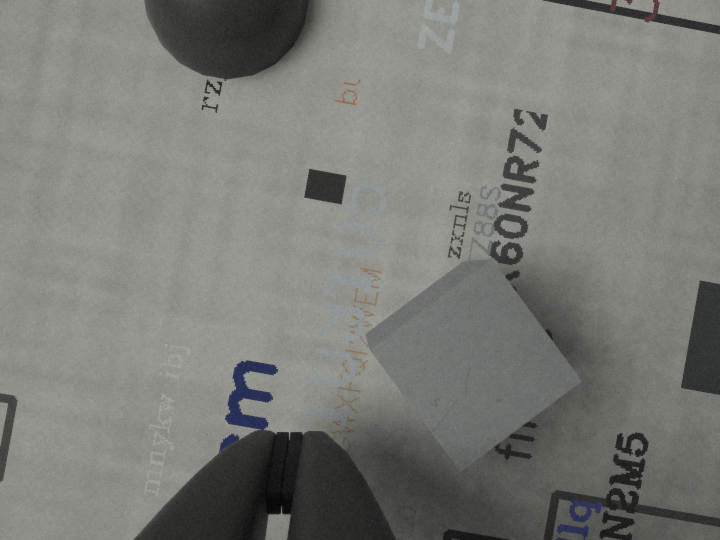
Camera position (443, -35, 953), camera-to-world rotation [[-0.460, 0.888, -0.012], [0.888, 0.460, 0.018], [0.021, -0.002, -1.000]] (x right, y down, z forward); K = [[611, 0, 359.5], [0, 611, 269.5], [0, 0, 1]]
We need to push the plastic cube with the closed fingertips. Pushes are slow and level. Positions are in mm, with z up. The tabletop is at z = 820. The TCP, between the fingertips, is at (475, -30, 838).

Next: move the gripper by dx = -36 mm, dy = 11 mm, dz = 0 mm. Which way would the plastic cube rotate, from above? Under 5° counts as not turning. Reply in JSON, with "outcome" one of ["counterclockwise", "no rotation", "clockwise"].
{"outcome": "clockwise"}
